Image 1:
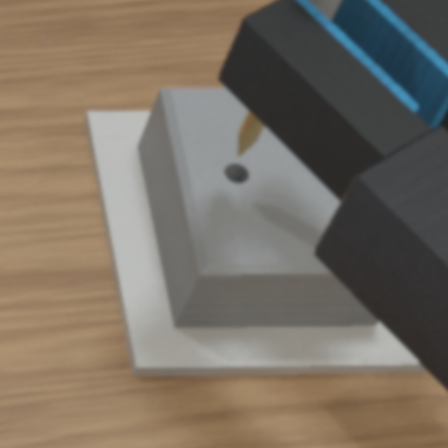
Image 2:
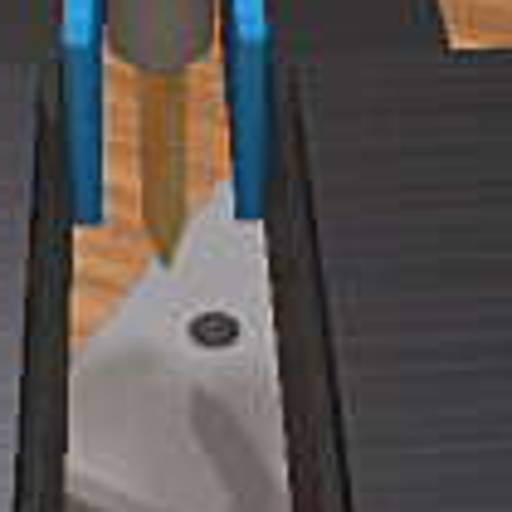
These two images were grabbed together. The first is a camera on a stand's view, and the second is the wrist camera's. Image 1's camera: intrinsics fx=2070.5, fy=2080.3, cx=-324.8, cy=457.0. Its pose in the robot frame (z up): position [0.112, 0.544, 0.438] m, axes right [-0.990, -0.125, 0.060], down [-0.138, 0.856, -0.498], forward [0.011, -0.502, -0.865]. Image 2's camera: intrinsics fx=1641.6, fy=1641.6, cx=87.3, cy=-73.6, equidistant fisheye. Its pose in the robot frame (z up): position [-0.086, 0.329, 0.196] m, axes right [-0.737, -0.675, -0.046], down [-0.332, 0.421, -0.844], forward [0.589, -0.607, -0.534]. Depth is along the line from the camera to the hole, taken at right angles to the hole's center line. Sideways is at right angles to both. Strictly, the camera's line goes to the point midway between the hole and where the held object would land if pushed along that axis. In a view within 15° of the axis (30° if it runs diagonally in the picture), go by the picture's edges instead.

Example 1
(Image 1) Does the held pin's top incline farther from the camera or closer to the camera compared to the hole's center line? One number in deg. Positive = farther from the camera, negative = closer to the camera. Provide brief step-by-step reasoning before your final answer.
If it were straight, the held pin would be seen about 42° from end-on
It's seen about 42° from end-on
Its top leans 42 - 42 = 0°
Answer: 0
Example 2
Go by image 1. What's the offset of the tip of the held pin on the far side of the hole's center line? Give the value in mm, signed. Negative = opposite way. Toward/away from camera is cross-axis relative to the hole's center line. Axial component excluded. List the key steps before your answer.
Image 1: tip at (238, 155), hole at (236, 173)
Image 2: tip at (166, 268), hole at (214, 330)
Let g be the gap along the axis, d the offset away from image 1's camera, and s the offset to the right in image 1
s ≈ -1.3 mm
In image 1 it looks 3.7 mm out along the axis: 0.66 g + 0.75 d = 3.7
In image 2 it looks -5.3 mm across the axis (right is positive): 0.86 d + 0.52 s = -5.3
Solving: g = 11.7 mm, d = -5.4 mm
Answer: -5.4
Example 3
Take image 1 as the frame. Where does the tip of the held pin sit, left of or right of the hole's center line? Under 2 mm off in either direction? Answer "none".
none
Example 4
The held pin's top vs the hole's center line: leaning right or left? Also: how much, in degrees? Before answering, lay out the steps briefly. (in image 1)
Tip at (238, 155)
10 mm back along its center line: (251, 127)
If it were straight, that would be at (251, 127)
The difference has a component of 0.0 px right
At about 4.54 px/mm, that's 0.0 / 4.54 = 0.0 mm
Its top leans asin(0.0 / 10) = 0° that way
Answer: 0°
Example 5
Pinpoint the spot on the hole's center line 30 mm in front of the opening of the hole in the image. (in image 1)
(276, 89)
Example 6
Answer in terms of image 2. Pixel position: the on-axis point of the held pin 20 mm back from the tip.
(163, 127)
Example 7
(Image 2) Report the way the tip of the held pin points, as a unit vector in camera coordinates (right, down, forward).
[0.05, 0.84, 0.53]
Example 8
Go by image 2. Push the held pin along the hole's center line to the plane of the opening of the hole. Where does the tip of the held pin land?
(167, 340)
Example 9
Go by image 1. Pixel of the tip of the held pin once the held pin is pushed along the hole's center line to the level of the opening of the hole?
(223, 187)
